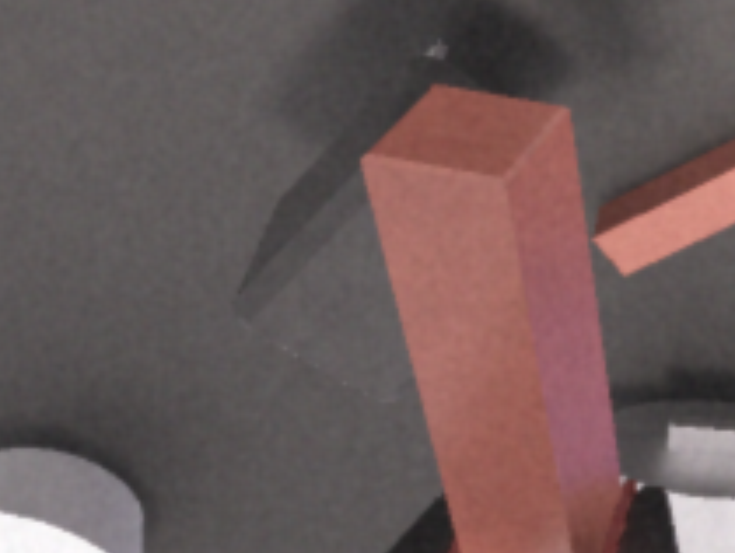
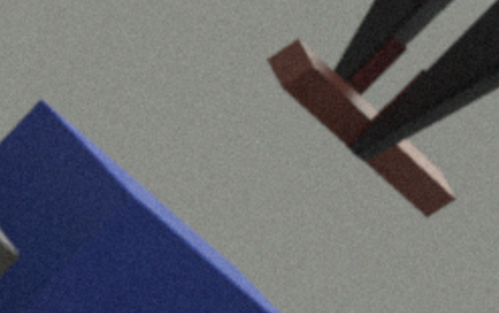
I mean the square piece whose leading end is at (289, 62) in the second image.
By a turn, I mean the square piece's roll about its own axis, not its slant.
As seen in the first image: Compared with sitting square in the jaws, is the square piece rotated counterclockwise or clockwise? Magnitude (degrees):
12 degrees clockwise
